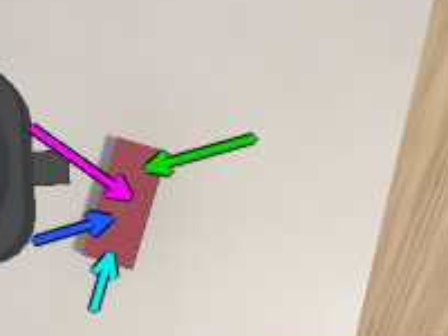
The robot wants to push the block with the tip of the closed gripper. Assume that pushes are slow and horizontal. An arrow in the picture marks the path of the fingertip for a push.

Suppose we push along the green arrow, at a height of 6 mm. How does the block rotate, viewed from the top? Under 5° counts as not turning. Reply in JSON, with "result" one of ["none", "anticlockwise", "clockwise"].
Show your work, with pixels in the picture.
The push goes from [252, 138] to [149, 167].
In the picture, it goes mostly left.
The center of mass is at [125, 204].
The push's line passes above the center of mass.
Pushing left, above the center of mass, turns it counterclockwise.
Answer: {"result": "anticlockwise"}
